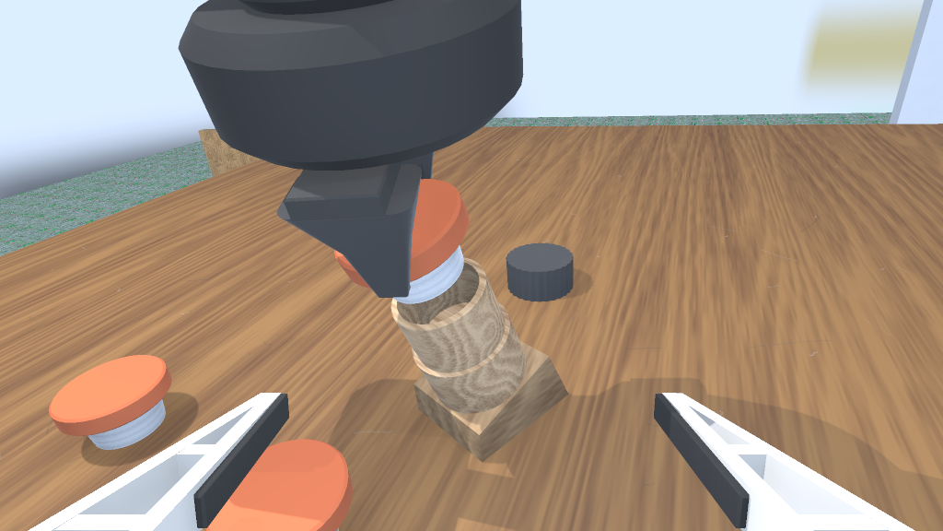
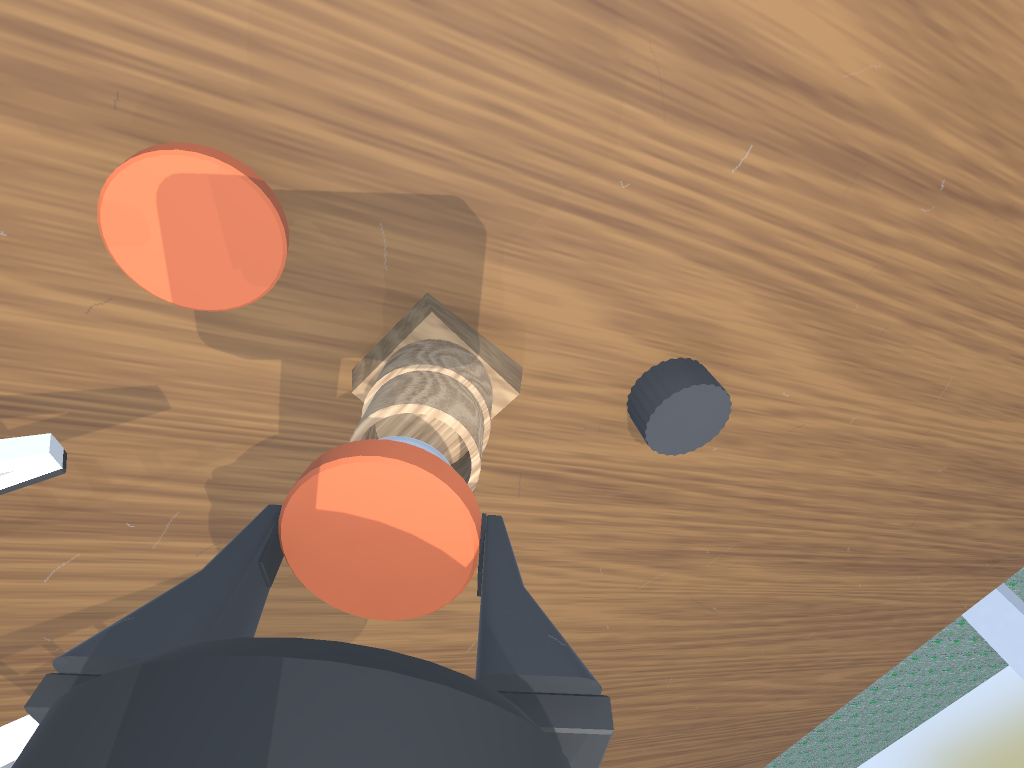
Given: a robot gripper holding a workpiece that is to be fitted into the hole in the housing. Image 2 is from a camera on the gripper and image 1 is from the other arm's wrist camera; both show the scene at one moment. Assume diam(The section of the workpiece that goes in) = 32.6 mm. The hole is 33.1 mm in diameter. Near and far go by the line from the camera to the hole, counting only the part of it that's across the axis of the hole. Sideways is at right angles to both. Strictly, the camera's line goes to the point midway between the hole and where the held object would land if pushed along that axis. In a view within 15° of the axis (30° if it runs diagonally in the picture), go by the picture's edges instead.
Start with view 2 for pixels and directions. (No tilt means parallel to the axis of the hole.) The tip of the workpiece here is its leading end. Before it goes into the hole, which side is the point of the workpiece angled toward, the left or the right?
It's angled toward the right.

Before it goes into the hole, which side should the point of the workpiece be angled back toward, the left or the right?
It should be angled back toward the left.
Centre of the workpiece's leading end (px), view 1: (425, 272)
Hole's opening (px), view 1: (437, 290)
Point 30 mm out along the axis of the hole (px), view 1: (405, 229)
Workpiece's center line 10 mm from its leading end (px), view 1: (414, 252)
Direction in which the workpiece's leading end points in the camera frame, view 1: [0.34, 0.70, 0.63]
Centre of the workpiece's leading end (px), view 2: (402, 485)
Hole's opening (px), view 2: (413, 464)
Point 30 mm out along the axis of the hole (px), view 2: (392, 532)
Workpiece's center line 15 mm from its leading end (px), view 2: (388, 519)
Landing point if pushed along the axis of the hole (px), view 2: (409, 463)
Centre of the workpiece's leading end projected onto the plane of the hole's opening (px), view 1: (436, 293)

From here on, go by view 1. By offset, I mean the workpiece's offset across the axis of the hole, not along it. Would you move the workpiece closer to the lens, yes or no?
No

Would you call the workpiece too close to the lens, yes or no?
Yes
